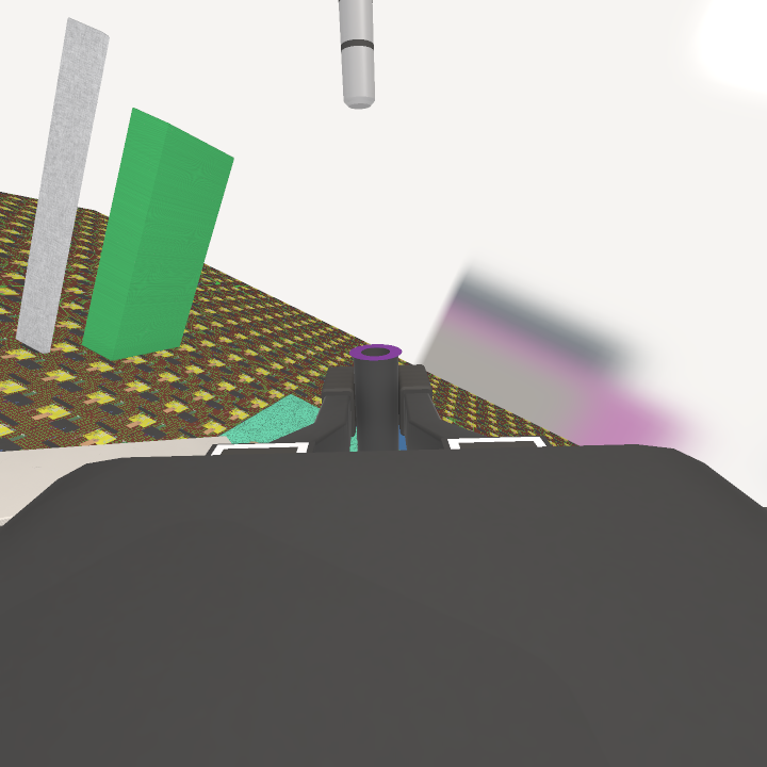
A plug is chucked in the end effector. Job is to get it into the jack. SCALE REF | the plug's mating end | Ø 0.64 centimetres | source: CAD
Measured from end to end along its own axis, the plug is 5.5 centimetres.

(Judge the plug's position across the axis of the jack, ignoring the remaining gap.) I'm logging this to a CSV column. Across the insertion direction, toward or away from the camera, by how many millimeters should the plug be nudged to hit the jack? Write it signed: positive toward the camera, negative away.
5

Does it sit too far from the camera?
Yes.

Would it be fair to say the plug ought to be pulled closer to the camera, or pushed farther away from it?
pulled

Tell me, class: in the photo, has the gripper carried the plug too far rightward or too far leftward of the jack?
It has carried it too far leftward.

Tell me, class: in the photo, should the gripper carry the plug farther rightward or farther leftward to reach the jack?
It should carry it farther rightward.

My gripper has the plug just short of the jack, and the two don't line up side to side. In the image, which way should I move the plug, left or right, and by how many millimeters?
Right, 2 mm
